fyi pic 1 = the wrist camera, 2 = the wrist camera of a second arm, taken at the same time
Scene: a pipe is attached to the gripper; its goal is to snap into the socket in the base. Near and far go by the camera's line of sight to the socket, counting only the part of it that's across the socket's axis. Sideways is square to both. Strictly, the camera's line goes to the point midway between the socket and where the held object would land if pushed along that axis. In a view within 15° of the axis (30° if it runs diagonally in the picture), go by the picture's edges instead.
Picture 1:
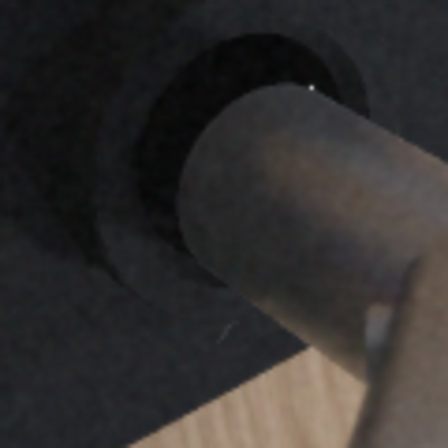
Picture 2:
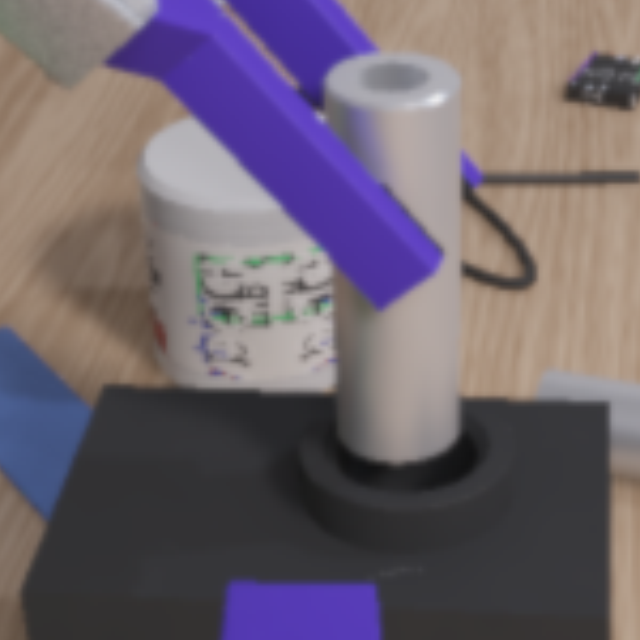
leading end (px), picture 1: (268, 184)
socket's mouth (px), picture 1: (254, 156)
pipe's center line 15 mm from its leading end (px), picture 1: (357, 241)
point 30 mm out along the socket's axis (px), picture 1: (438, 271)
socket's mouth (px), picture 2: (406, 443)
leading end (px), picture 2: (398, 426)
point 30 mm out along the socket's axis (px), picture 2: (403, 290)
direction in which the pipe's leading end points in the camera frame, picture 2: [0.02, 0.83, 0.56]
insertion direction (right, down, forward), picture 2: [0.02, 0.83, 0.56]
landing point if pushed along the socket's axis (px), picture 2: (398, 446)
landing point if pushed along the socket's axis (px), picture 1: (245, 169)

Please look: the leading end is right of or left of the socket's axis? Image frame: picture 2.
left

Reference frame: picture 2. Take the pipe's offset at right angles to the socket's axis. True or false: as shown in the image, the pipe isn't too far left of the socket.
False
